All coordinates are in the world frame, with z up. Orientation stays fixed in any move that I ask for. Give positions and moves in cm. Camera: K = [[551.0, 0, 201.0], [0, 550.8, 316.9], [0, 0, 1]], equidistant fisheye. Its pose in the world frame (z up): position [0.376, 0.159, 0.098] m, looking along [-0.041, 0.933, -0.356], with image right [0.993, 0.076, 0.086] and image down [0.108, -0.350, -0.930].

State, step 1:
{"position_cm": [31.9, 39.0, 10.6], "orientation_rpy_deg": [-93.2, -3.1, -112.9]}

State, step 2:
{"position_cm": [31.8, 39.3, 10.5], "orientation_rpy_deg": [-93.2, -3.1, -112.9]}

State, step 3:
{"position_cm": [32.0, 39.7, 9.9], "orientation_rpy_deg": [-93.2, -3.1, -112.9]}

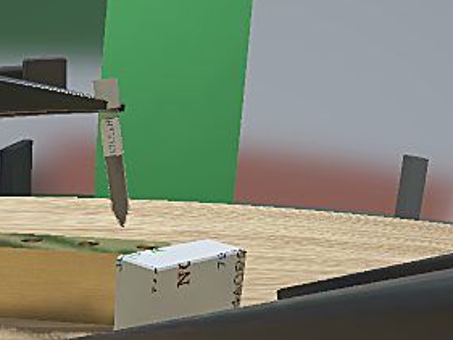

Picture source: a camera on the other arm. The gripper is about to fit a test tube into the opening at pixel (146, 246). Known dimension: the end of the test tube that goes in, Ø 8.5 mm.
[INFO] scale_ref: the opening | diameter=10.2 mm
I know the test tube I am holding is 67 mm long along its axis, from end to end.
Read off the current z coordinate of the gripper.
9.9

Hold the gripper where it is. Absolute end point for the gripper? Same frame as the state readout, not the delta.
[32.0, 39.7, 9.9]
